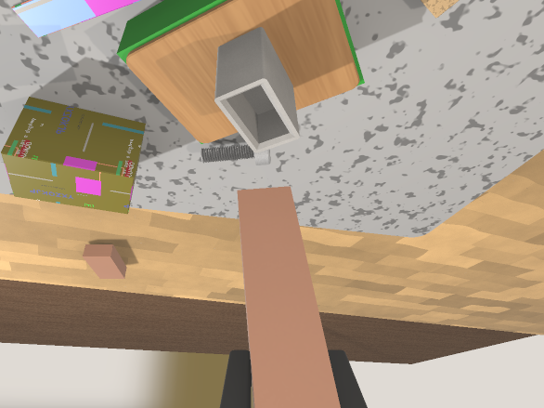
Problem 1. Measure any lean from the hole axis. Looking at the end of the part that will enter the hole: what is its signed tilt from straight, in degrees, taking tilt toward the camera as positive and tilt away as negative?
-9°
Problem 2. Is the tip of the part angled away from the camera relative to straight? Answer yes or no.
yes
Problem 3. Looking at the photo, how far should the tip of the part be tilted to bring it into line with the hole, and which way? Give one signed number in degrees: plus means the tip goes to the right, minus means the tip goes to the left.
4°
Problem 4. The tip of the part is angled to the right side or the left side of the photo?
It is angled to the left side.
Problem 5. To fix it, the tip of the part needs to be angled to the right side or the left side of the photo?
It needs to be angled to the right side.
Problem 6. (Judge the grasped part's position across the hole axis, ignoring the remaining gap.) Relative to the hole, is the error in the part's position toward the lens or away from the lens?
Toward the lens
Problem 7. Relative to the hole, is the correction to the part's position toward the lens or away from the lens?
Away from the lens
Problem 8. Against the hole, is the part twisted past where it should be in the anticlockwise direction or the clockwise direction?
clockwise
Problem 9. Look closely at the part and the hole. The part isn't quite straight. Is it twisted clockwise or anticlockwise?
clockwise
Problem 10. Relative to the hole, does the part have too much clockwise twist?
Yes.
